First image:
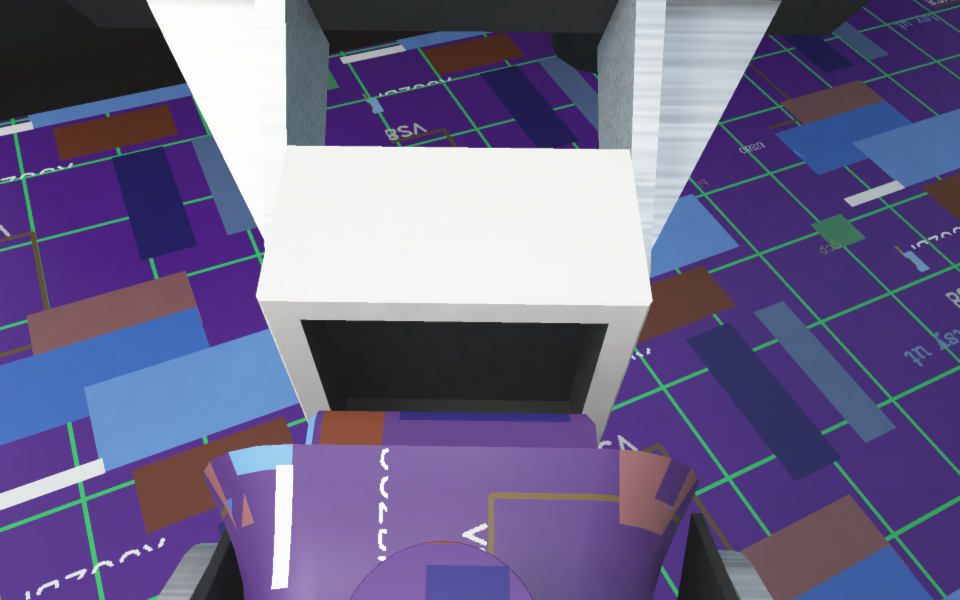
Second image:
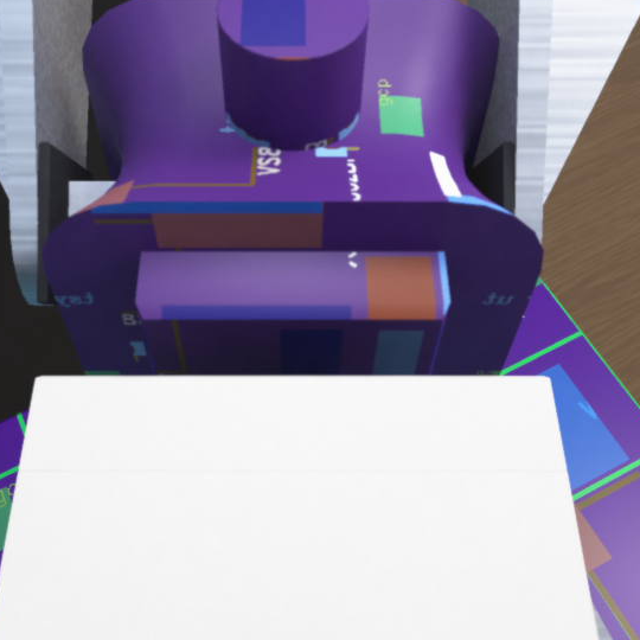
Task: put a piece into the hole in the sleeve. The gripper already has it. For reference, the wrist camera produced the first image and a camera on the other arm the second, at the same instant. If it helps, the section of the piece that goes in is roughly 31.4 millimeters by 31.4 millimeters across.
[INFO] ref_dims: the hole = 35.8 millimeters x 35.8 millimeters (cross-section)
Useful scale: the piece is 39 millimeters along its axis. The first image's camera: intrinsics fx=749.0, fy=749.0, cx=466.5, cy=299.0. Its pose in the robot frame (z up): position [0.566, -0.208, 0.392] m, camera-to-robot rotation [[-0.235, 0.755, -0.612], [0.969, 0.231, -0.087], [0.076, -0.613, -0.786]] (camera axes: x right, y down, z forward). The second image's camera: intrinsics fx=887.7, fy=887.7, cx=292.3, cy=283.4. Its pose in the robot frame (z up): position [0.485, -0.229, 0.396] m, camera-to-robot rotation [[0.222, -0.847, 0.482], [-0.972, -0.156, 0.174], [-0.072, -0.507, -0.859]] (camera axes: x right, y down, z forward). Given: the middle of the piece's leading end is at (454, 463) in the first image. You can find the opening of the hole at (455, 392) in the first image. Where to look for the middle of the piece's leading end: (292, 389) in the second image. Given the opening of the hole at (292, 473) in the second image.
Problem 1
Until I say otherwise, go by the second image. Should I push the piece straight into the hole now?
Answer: Yes. It's lined up and straight, so slide it straight in.

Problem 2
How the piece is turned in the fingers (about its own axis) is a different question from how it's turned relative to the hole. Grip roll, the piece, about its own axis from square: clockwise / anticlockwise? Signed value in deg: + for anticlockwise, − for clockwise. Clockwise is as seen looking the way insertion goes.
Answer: 0.0
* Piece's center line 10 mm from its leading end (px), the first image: (452, 541)
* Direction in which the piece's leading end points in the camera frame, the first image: [0.01, -0.83, 0.56]
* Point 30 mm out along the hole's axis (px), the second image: (292, 248)
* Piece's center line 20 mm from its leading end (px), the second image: (292, 248)
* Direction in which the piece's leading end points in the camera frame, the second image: [0.00, 0.82, -0.57]
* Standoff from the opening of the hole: 10.1 mm
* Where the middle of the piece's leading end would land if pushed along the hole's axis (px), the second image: (292, 473)
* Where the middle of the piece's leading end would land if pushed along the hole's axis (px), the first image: (455, 392)
